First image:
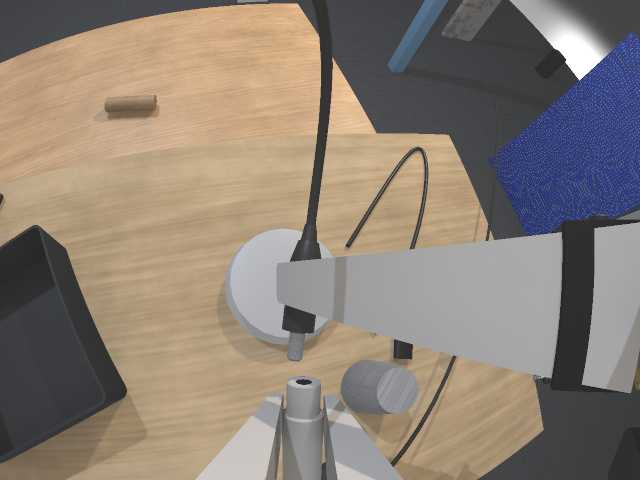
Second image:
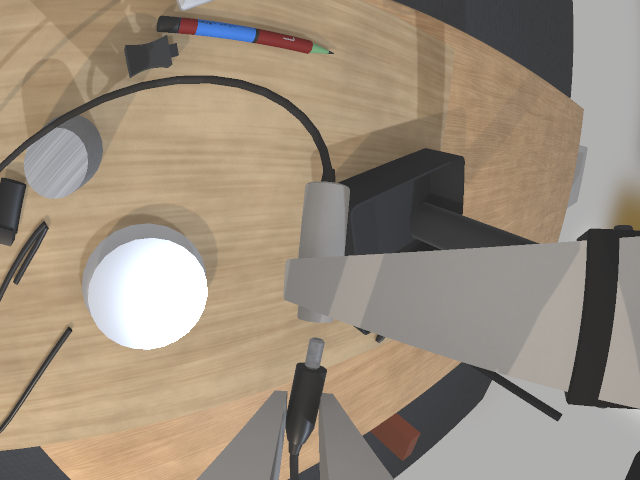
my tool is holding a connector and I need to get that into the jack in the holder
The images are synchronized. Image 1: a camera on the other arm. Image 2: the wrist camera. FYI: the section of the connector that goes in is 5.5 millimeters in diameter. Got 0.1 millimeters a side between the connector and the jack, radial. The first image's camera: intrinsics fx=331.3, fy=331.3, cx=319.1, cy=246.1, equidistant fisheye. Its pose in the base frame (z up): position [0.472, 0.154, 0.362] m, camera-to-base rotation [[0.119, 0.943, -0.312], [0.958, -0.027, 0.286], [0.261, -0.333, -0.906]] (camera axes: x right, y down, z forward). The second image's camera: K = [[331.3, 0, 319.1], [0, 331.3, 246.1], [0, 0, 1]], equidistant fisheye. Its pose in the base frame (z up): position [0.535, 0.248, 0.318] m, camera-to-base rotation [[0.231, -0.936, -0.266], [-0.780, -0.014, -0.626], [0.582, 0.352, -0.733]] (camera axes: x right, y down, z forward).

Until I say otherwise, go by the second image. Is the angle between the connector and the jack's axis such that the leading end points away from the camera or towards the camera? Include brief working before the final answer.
Leading end at (317, 339)
30 mm back along its center line: (302, 413)
If it were straight, that would be at (310, 413)
The difference has a component of 1.3 px towards the camera
At about 1.2 px/mm, that's 1.3 / 1.2 = 1.1 mm
Its tail end leans asin(1.1 / 30) = 2° that way, so its leading end points away from the camera
Final answer: Away

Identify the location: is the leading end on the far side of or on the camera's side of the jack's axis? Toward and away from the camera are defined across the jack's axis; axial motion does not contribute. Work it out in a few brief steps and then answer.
The second image: leading end at (317, 339), jack at (315, 318)
The first image: leading end at (294, 360), jack at (303, 382)
Let g be the gap along the axis, d the offset away from the second image's camera, and s the offset to the right in the second image
s ≈ 1.5 mm
In the second image it looks 7.2 mm out along the axis: 0.98 g - 0.2 d = 7.2
In the first image it looks -3.5 mm across the axis (right is positive): -0.81 d - 0.59 s = -3.5
Solving: g = 8.0 mm, d = 3.2 mm
Final answer: Far side

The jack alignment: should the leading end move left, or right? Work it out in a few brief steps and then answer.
Leading end at (317, 339), jack at (315, 318)
Gap along the axis ≈ 8.0 mm
Pushed straight in, it lands at (319, 317)
Its miss has a component of 4.2 px right
Scale that way ≈ 2.89 px/mm
Offset = 4.2 / 2.89 = 1.5 mm
Final answer: Left

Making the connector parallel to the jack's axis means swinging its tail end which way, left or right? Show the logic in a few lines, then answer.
Leading end at (317, 339)
30 mm back along its center line: (302, 413)
If it were straight, that would be at (310, 413)
The difference has a component of 8.1 px left
At about 2.67 px/mm, that's 8.1 / 2.67 = 3.0 mm
Its tail end leans asin(3.0 / 30) = 6° that way, so its leading end points right
Final answer: Right
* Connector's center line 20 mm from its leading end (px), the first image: (300, 304)
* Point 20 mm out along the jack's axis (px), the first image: (305, 328)
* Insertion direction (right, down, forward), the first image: [-0.03, 1.00, -0.04]
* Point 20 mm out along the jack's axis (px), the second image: (310, 373)
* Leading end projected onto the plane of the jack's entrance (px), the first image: (294, 380)

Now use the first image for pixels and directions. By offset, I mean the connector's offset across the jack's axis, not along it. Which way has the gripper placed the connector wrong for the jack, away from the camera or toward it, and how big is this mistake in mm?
Away from the camera, 0.8 mm.

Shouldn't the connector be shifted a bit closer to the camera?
Yes
